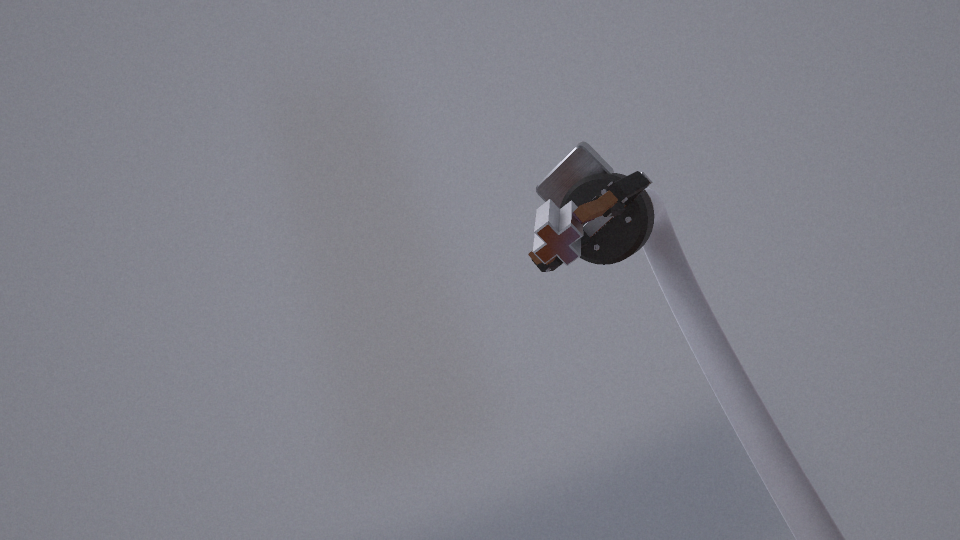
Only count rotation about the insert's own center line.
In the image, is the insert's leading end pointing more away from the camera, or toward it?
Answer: toward

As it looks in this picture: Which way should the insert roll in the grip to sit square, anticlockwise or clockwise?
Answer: anticlockwise
